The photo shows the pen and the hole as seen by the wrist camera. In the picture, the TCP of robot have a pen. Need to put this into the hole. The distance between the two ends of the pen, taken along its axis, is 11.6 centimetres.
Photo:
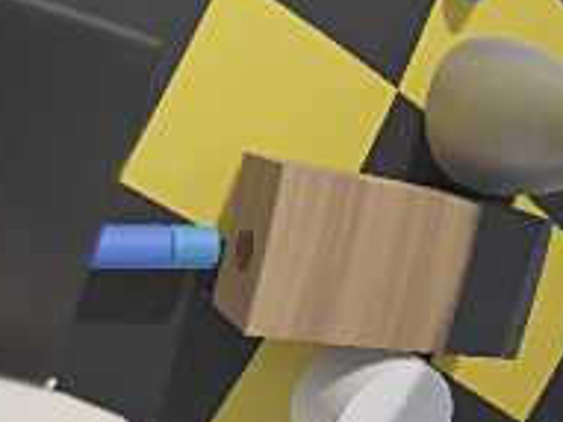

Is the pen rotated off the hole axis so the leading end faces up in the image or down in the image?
Up

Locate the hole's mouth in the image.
(244, 249)

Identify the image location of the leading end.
(214, 246)

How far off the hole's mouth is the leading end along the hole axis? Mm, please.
6.7 mm

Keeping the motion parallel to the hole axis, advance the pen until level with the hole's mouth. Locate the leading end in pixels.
(241, 250)

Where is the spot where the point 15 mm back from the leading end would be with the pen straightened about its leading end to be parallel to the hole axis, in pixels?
(152, 237)

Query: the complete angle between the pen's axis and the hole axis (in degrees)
9
